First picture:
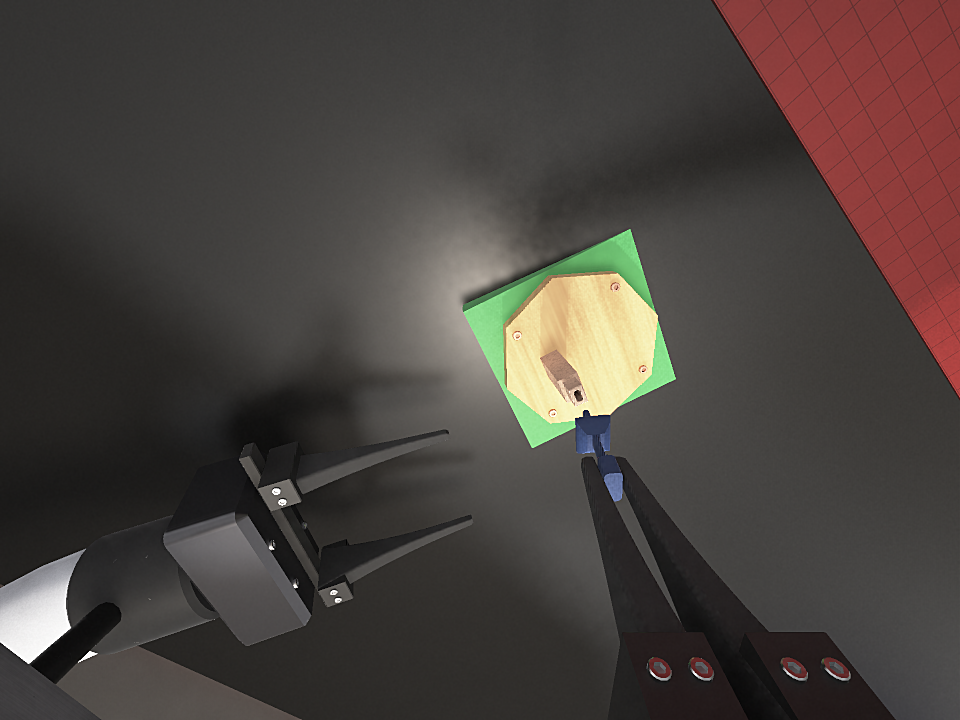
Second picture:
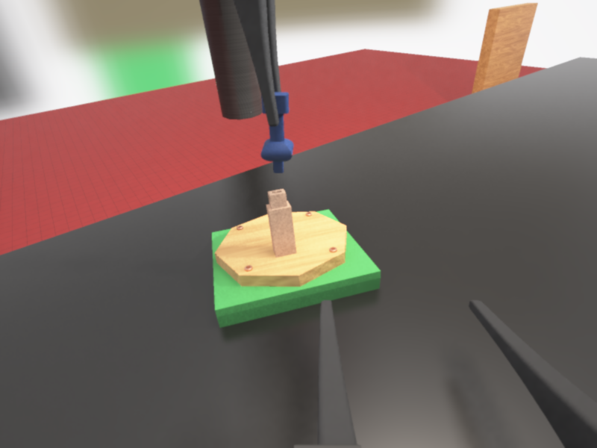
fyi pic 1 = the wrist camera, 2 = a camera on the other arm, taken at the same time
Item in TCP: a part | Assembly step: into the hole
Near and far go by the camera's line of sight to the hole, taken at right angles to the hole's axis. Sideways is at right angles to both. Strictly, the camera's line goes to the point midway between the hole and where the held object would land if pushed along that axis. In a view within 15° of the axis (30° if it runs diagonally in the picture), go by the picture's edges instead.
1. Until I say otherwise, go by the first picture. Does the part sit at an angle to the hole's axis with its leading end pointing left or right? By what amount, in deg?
Right, 10 deg

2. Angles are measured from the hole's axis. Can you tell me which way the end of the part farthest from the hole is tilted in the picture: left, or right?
Left

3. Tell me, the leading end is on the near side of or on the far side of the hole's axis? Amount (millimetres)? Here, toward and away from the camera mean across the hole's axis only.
Far side, 2.1 mm

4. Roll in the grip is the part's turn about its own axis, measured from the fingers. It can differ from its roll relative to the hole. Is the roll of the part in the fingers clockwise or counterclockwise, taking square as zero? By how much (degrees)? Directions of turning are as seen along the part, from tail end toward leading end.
Counterclockwise, 7 deg

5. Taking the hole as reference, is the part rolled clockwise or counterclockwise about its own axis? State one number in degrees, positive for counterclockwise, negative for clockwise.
-17

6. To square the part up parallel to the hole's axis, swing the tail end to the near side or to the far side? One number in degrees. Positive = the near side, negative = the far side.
1

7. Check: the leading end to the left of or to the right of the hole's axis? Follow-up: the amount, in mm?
Left, 3.1 mm
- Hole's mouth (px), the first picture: (578, 396)
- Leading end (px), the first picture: (585, 415)
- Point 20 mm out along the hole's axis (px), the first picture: (593, 414)
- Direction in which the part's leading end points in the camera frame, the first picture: [0.00, -0.47, 0.88]
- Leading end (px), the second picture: (278, 172)
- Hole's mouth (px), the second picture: (276, 191)
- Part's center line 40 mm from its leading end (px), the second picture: (275, 107)
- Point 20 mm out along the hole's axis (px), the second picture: (272, 162)
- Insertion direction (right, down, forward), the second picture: [0.10, 0.90, 0.43]
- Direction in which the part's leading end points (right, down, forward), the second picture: [0.01, 0.82, 0.57]
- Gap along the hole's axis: 13.8 mm
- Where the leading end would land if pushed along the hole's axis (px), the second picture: (281, 192)
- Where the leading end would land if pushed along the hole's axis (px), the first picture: (575, 402)

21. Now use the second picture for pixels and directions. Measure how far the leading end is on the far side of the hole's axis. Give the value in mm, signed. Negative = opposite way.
-2.2
